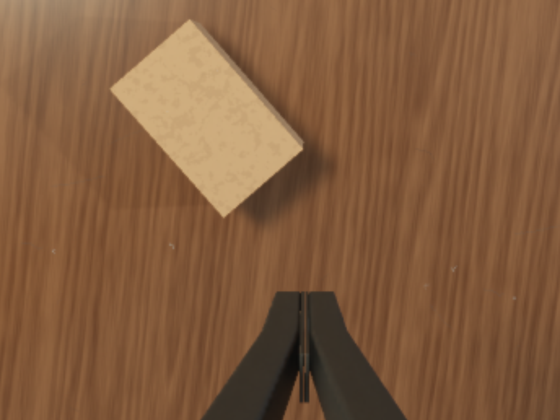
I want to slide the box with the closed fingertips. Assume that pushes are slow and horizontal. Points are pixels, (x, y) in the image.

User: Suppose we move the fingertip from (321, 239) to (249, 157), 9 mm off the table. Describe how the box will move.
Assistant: It slides along with almost no turn.
